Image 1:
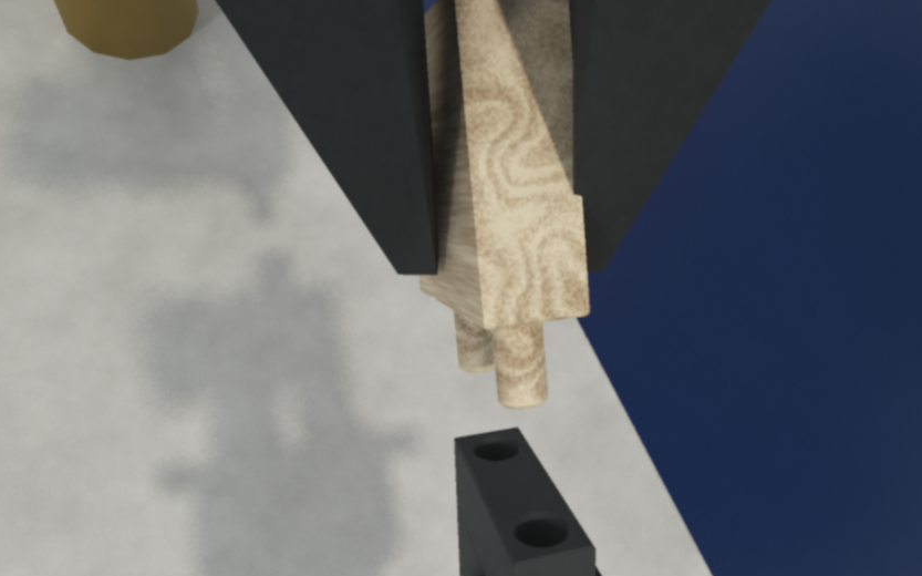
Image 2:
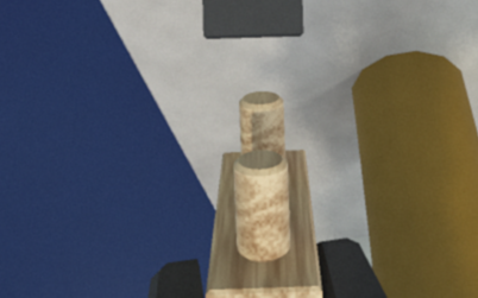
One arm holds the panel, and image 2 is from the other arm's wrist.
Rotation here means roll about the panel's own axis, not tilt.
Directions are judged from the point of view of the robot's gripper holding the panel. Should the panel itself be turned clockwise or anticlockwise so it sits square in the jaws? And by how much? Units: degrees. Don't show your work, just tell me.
17° clockwise
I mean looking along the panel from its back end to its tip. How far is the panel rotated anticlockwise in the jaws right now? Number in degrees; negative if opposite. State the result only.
17
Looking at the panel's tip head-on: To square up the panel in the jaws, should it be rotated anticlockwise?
yes
